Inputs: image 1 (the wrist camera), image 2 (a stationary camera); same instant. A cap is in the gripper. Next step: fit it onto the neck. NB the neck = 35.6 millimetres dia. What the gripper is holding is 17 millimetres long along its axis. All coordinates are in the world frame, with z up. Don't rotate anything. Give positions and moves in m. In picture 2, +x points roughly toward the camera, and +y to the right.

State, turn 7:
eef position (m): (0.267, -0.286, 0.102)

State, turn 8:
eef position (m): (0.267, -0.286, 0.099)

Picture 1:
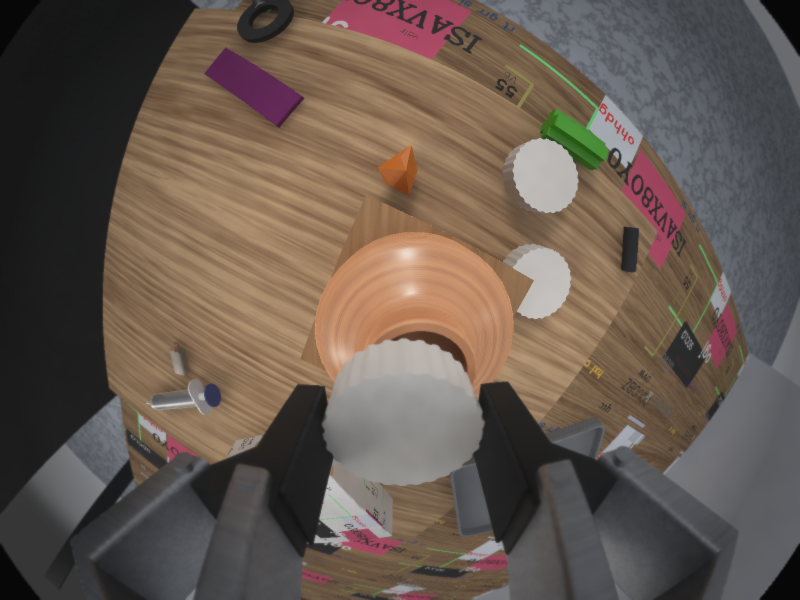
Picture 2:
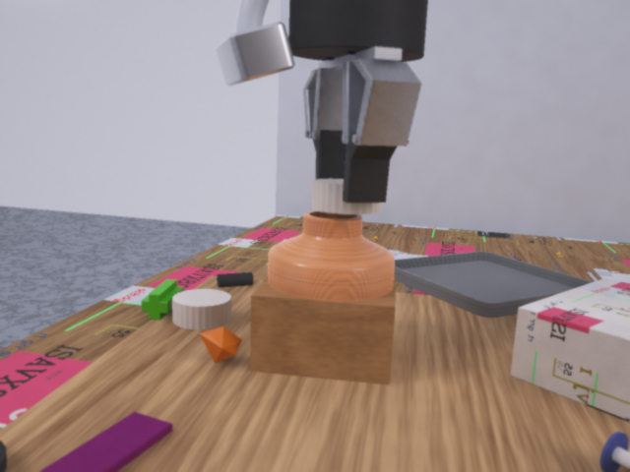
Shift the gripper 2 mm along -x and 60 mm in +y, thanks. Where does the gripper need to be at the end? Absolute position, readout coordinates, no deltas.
(0.265, -0.226, 0.099)
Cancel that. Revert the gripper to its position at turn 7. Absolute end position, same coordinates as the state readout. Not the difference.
(0.267, -0.286, 0.102)
